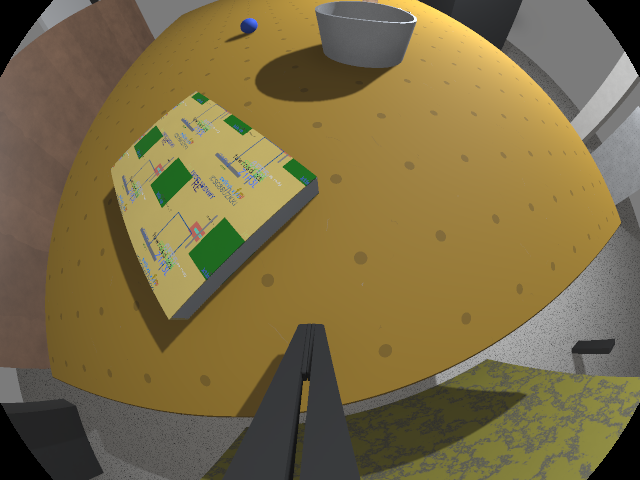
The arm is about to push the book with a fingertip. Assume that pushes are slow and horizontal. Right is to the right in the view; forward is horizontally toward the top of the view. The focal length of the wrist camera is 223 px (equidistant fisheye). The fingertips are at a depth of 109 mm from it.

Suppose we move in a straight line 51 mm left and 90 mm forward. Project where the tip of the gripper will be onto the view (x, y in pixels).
(237, 182)

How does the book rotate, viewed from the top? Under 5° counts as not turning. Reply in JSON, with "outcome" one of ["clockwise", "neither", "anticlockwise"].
{"outcome": "anticlockwise"}

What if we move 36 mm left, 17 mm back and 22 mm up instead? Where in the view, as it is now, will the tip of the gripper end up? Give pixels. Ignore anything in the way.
(229, 362)
